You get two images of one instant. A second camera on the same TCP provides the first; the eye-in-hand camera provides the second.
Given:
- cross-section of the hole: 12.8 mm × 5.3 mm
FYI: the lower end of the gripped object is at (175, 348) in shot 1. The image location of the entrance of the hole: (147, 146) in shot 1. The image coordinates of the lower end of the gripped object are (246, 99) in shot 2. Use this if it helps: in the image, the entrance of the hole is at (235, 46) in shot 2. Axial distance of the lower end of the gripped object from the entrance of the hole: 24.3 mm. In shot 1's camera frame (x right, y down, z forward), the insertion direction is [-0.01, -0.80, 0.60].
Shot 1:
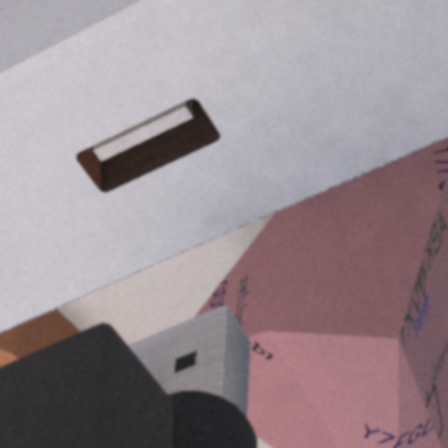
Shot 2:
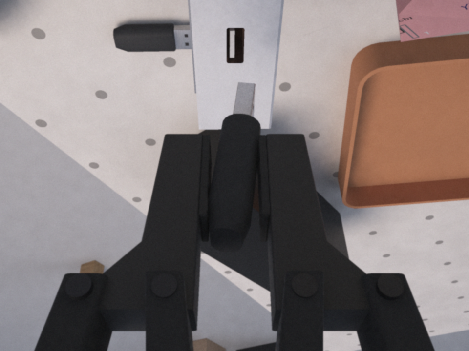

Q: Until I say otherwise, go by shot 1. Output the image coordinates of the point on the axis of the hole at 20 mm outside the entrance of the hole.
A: (149, 300)
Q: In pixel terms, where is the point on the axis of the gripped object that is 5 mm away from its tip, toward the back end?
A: (170, 388)
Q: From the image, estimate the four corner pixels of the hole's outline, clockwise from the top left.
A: (72, 155), (195, 95), (223, 138), (102, 194)
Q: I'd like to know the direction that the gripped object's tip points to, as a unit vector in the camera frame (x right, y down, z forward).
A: [0.07, -0.73, 0.68]
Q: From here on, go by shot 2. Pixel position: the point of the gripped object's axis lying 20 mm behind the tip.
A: (237, 157)
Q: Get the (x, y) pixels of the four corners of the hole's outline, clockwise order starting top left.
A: (226, 27), (244, 27), (243, 63), (226, 63)
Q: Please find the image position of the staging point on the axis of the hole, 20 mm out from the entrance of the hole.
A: (237, 91)
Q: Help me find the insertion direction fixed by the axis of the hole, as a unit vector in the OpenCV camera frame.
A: [-0.03, -0.79, 0.61]
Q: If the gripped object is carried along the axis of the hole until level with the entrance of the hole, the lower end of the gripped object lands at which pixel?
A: (242, 43)
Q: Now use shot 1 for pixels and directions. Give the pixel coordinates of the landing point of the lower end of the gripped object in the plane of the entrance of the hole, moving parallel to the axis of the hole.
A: (169, 159)
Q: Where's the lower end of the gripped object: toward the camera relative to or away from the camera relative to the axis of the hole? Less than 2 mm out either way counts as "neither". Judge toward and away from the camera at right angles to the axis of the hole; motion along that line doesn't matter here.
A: neither
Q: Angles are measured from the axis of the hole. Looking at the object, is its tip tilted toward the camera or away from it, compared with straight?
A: away
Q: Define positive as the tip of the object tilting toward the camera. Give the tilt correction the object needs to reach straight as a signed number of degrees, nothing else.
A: 7
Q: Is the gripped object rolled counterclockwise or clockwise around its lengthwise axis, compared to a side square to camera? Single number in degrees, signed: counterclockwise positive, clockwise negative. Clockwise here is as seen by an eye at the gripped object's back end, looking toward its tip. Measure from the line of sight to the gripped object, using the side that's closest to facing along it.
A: 34
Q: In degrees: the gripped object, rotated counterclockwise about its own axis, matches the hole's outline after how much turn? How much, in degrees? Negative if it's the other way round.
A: -1
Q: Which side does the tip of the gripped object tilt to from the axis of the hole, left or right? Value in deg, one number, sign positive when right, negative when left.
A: 5
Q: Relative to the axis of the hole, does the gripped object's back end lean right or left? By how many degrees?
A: left, 5°
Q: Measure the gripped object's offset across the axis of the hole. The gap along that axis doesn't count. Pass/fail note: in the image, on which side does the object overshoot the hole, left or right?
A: Right
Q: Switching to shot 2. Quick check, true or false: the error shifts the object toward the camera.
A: True
